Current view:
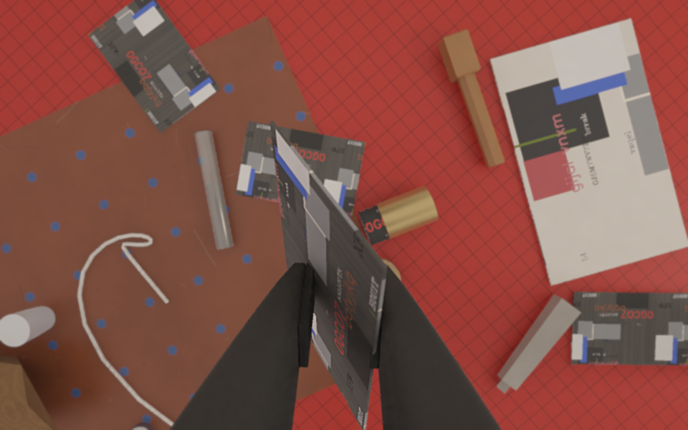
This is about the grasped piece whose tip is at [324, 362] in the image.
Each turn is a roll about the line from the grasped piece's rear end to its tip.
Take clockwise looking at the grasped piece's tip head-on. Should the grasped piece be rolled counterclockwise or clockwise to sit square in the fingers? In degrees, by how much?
counterclockwise, 30°
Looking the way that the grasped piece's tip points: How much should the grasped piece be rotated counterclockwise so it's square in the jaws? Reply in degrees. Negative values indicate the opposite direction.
-30
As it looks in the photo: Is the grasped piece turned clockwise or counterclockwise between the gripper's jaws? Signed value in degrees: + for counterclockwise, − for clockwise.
30
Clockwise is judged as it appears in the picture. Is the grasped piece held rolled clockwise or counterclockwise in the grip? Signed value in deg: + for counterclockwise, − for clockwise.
30
